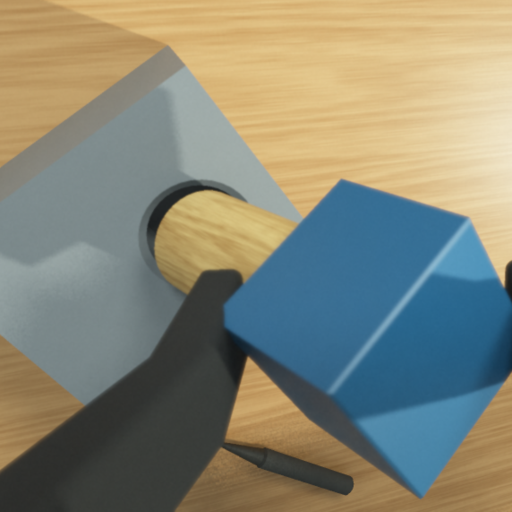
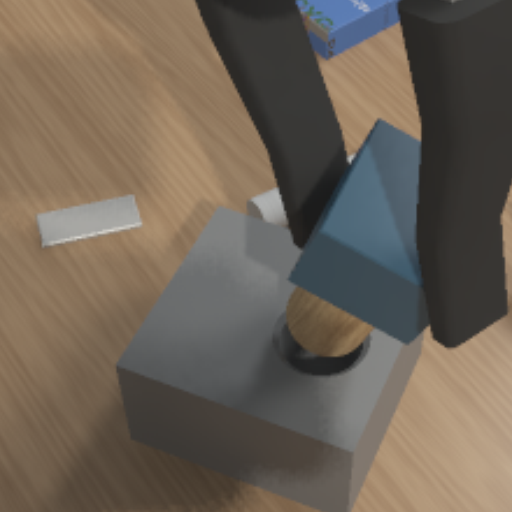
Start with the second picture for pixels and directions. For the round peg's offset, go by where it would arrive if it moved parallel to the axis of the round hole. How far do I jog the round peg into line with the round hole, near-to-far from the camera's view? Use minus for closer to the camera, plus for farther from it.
-1.1 mm
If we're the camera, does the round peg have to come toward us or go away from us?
toward us
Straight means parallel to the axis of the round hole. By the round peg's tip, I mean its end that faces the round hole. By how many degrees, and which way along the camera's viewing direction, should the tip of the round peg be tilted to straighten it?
16.3° toward the camera
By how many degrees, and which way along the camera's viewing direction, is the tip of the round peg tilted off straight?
16.3° away from the camera
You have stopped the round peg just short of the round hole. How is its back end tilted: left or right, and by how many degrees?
Right, 14.0°
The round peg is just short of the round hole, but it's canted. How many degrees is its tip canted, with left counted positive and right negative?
+14.0°
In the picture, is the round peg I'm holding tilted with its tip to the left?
Yes
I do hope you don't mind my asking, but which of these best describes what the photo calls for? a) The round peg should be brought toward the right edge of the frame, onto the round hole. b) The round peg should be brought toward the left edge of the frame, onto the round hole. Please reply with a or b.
b
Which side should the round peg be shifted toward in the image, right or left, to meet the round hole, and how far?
Left, 1.4 mm
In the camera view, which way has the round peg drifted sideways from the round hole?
To the right
